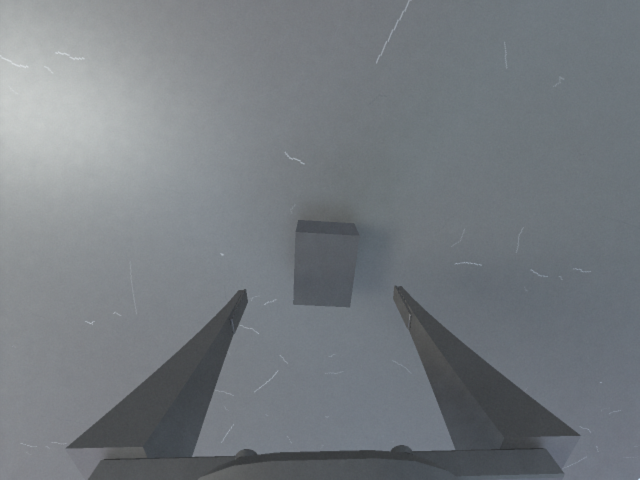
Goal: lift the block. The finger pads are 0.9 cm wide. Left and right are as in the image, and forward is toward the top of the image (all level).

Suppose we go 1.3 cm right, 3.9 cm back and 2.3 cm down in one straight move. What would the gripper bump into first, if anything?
Nothing
